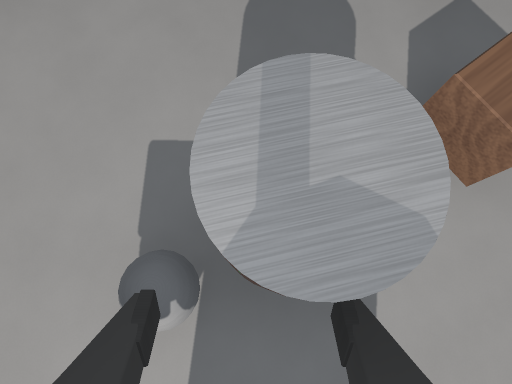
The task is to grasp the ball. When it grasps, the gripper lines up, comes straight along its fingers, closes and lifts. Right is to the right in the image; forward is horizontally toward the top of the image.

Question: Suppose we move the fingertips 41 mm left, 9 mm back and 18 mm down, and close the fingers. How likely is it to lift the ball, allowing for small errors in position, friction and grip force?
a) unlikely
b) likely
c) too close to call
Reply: a

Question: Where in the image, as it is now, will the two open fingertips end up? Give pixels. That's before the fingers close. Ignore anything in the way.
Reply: (77, 319) and (238, 320)

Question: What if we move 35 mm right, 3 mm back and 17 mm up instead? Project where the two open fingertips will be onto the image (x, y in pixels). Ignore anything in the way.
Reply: (240, 314) and (436, 314)

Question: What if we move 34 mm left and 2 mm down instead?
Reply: (79, 302) and (254, 303)

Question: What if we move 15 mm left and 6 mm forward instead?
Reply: (124, 287) and (298, 289)

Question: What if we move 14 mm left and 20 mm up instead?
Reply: (105, 305) and (308, 306)

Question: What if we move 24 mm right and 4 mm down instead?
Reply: (215, 301) and (384, 302)

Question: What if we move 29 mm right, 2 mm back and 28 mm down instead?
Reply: (230, 304) and (376, 304)

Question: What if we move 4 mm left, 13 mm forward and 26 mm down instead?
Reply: (164, 272) and (310, 273)

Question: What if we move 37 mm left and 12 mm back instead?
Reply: (64, 333) and (246, 334)
